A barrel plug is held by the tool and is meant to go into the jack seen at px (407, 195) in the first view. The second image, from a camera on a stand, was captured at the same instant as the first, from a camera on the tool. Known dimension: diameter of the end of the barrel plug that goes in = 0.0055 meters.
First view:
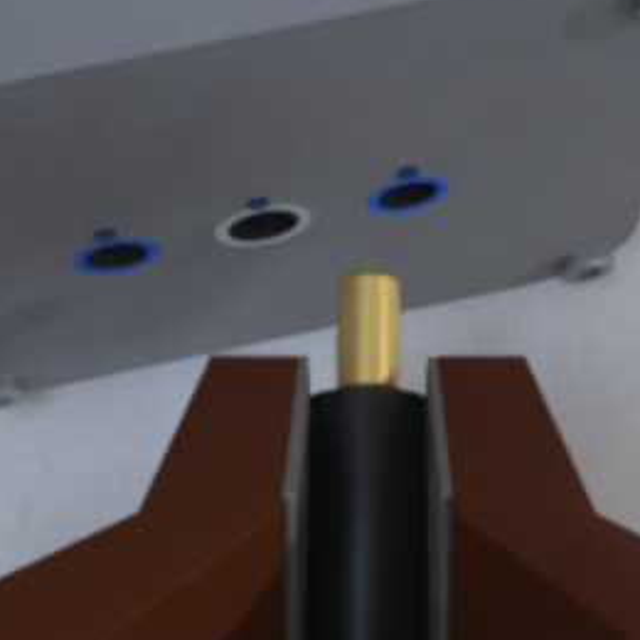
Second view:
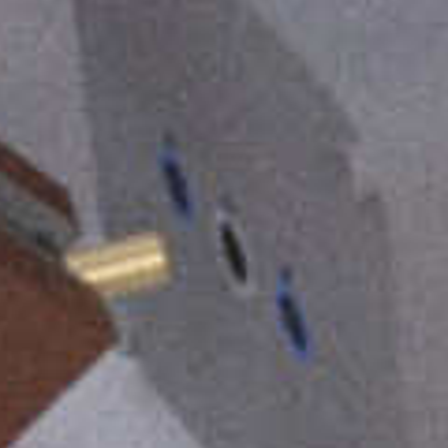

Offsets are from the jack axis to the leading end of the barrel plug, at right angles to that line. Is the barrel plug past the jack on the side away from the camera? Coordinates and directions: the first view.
No
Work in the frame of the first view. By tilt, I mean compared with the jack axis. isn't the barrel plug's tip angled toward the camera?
yes
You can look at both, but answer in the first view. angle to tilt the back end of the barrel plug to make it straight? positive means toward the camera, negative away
+3°
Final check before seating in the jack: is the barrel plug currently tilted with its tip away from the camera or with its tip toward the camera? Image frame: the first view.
It is tilted with its tip 3° toward the camera.
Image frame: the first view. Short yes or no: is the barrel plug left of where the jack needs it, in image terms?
Yes
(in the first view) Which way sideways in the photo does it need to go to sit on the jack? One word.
right
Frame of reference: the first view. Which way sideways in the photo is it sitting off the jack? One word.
left
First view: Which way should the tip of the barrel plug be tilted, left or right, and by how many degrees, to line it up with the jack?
Left, 13 degrees
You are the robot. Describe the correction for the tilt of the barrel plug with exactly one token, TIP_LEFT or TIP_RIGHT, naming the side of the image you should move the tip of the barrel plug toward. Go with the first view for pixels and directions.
TIP_LEFT
